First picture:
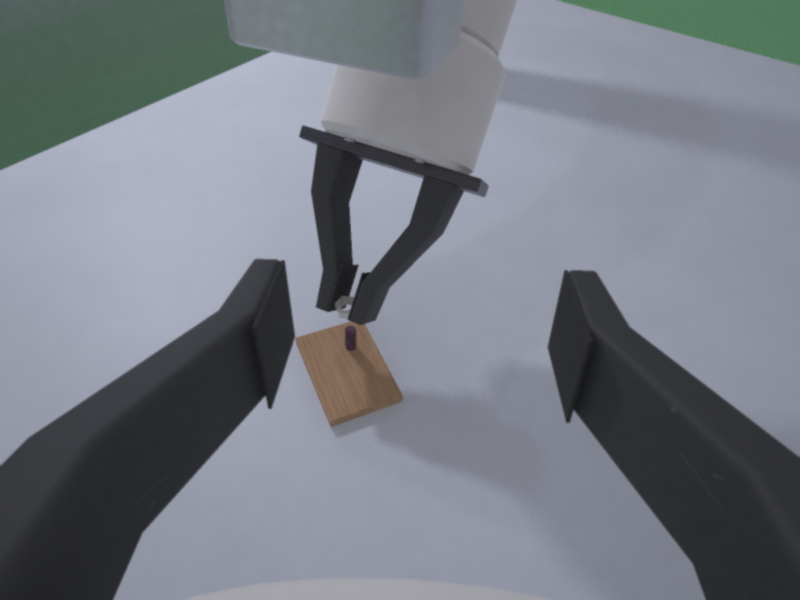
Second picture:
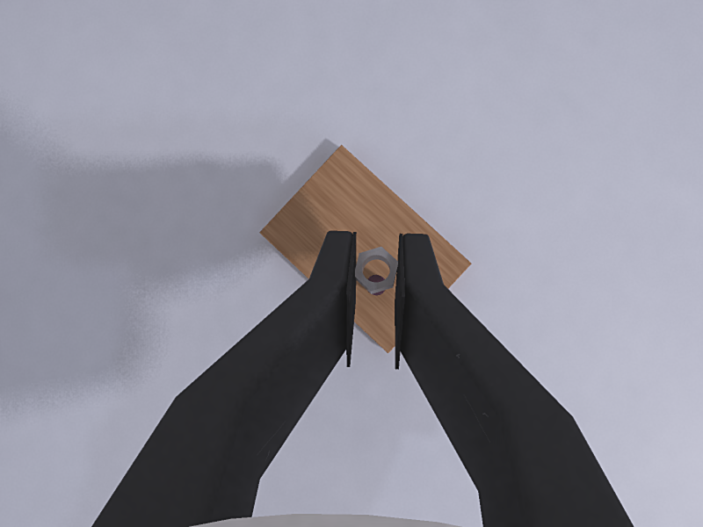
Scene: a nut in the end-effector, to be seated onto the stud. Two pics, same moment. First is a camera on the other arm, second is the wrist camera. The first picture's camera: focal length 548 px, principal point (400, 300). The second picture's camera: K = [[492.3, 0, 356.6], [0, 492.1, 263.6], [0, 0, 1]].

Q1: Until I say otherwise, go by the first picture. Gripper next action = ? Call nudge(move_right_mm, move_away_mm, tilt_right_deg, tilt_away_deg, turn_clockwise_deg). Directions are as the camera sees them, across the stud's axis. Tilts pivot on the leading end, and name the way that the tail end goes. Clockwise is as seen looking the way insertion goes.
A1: nudge(1.4, 2.7, 3, 9, 0)
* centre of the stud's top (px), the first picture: (350, 329)
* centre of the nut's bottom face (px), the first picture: (347, 310)
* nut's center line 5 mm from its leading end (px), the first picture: (346, 304)
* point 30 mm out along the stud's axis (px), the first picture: (349, 288)
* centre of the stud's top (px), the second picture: (376, 285)
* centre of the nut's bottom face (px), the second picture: (376, 272)
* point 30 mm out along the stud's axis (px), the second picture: (376, 285)
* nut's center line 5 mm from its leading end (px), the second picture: (376, 268)
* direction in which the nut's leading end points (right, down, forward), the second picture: [0.06, 0.21, 0.98]
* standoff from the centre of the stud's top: 17.5 mm
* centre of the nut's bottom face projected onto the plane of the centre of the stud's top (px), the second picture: (376, 274)
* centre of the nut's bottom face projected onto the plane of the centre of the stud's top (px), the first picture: (347, 333)
